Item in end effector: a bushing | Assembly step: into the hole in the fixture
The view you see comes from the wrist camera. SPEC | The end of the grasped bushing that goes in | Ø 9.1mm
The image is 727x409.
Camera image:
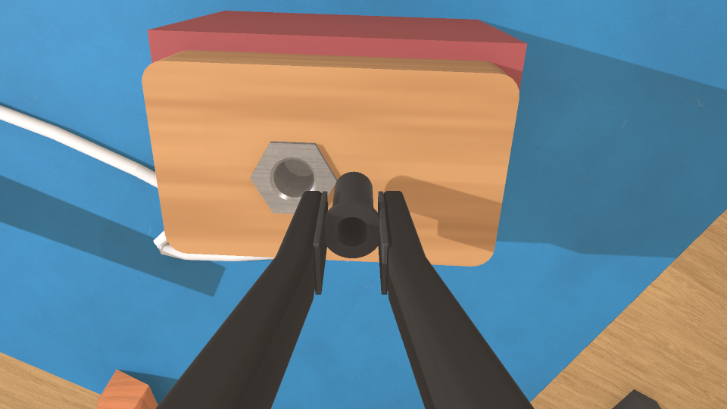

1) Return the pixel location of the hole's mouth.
(293, 179)
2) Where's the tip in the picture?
(353, 189)
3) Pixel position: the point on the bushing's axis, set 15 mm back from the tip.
(352, 217)
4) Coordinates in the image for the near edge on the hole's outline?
(297, 161)
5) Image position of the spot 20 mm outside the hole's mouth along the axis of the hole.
(278, 215)
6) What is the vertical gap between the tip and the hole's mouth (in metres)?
0.006
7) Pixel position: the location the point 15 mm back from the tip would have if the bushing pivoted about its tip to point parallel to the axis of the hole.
(350, 217)
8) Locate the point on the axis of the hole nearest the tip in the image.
(289, 188)
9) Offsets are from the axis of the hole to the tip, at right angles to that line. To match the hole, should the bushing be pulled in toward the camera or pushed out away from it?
Pushed out
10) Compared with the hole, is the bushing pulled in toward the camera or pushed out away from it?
Pulled in
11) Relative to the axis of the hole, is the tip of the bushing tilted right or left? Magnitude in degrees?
2° left
